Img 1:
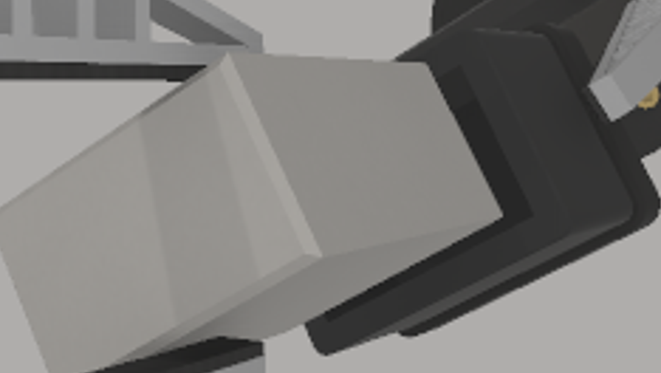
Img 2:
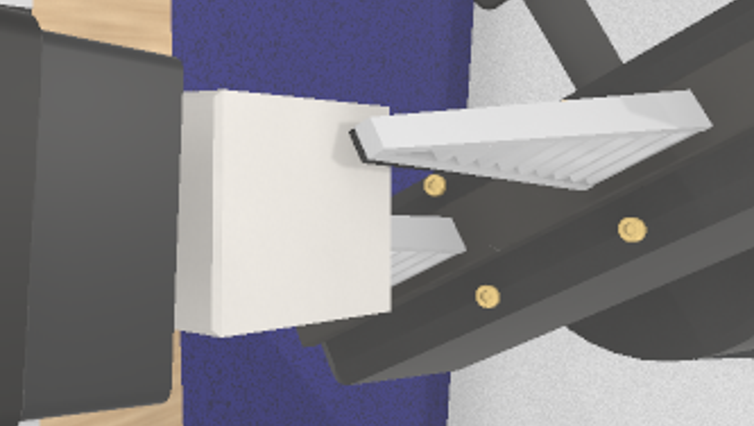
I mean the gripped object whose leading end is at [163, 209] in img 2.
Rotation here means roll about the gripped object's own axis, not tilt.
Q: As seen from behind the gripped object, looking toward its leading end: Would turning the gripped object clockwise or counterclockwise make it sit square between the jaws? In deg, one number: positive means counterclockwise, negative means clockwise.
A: -29
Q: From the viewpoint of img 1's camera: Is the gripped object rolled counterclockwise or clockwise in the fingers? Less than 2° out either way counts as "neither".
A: Counterclockwise
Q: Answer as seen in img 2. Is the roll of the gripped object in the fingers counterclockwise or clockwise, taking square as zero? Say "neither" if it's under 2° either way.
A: Clockwise
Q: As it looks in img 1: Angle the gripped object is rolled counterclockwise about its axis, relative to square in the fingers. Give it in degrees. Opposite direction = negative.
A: 29
